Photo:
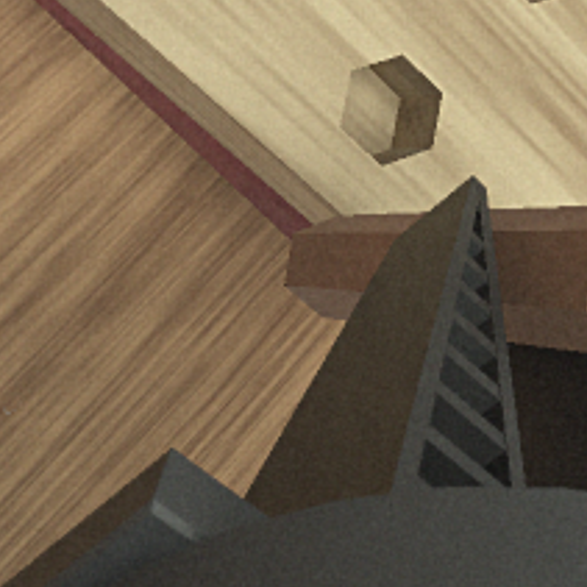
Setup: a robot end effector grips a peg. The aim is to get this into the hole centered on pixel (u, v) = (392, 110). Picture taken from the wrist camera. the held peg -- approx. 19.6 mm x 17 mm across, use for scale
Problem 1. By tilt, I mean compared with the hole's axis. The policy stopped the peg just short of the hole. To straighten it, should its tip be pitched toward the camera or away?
Its tip should be pitched away from the camera.
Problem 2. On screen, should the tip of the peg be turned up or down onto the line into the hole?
up
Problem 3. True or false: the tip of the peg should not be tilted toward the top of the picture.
False
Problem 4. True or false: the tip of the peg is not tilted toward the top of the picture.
True
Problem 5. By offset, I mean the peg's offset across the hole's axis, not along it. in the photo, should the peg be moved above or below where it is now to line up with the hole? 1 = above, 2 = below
1
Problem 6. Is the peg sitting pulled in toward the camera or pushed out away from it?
Pulled in toward the camera, 11.4 mm.
